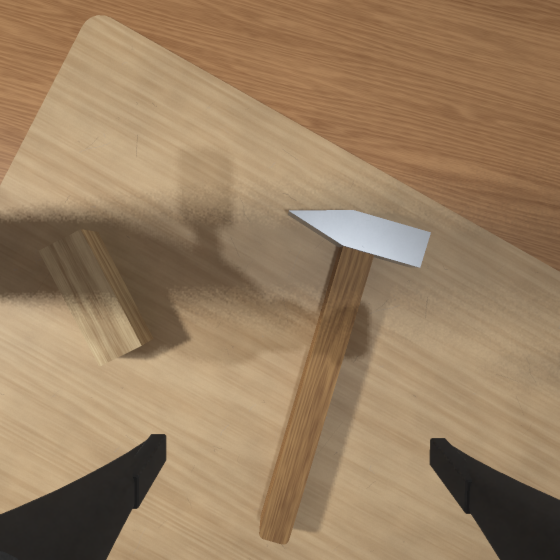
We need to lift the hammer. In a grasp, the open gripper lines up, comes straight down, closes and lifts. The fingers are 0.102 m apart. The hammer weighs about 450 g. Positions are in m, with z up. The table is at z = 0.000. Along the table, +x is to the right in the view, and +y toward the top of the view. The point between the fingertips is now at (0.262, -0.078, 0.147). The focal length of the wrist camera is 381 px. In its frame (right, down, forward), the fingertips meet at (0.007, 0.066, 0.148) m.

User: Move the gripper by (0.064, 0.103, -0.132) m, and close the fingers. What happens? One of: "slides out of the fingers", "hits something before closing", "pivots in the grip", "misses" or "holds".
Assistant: hits something before closing
